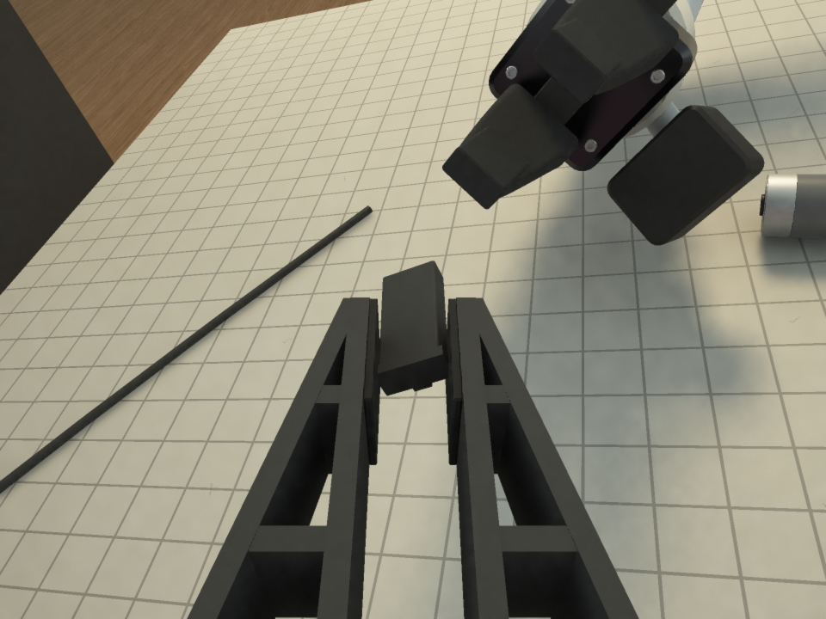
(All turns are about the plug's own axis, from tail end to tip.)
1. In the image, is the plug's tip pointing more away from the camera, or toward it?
away

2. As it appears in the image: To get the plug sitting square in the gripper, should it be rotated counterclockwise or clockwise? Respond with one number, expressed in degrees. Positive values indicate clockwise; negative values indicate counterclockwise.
23
